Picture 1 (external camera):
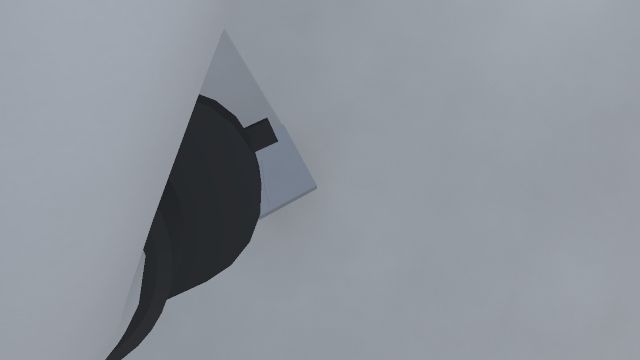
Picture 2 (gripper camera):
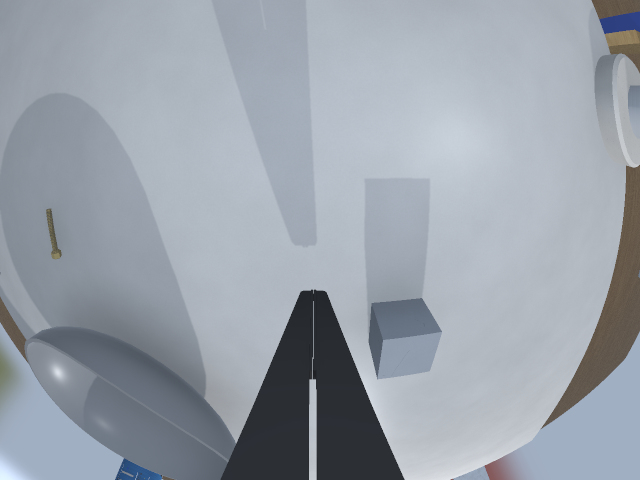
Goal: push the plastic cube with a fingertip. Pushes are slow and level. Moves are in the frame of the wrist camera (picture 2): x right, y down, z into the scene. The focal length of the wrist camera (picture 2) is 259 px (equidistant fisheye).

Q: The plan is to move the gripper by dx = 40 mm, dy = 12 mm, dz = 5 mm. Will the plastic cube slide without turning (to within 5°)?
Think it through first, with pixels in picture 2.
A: The push goes from (313, 295) to (392, 314).
In picture 2, it goes mostly right.
The center of mass is at (401, 338). Projected to the push's height, it's at (399, 334).
The push's line passes above the center of mass.
Pushing right, above the center of mass, turns it clockwise.
Answer: No.
